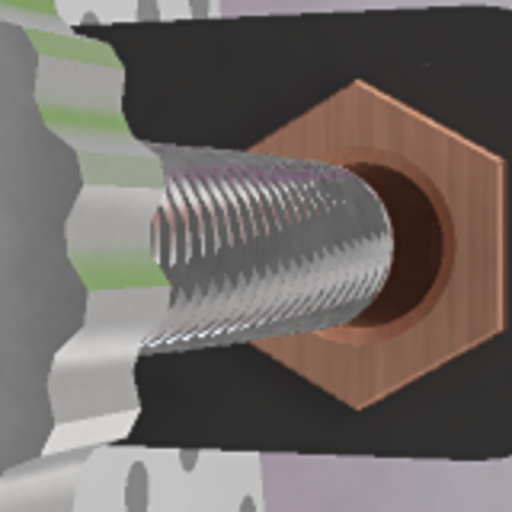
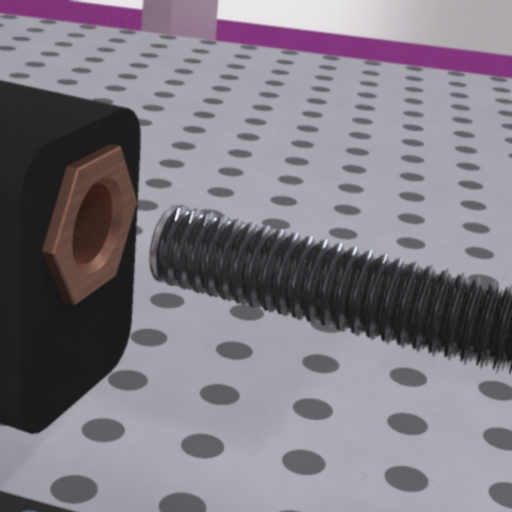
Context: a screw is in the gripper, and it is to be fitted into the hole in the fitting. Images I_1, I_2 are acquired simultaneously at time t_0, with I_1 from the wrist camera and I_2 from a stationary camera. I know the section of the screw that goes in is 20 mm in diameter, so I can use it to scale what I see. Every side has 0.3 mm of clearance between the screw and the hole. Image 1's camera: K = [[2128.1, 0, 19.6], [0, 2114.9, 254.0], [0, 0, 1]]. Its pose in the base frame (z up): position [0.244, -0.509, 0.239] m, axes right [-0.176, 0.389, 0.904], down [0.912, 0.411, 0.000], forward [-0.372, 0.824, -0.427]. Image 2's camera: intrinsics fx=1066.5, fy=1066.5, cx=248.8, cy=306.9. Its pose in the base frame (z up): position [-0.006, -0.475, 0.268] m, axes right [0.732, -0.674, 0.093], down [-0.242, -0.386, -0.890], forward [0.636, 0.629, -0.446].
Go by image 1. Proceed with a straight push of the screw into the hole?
Yes. It's lined up and straight, so push it straight in.
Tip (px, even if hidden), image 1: (312, 245)
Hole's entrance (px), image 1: (356, 245)
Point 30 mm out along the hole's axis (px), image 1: (279, 245)
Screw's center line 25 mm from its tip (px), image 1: (240, 246)
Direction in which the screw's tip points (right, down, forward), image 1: [0.43, -0.01, 0.90]
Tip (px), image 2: (166, 242)
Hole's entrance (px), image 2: (98, 226)
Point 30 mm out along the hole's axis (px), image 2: (209, 254)
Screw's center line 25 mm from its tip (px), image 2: (262, 267)
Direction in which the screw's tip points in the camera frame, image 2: [-0.92, -0.25, 0.30]
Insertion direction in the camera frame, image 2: [-0.92, -0.25, 0.31]
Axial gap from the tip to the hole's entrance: 19 mm
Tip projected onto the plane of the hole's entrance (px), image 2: (98, 225)
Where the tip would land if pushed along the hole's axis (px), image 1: (358, 245)

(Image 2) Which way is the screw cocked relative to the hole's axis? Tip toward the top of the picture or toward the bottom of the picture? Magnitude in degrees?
0.2° down
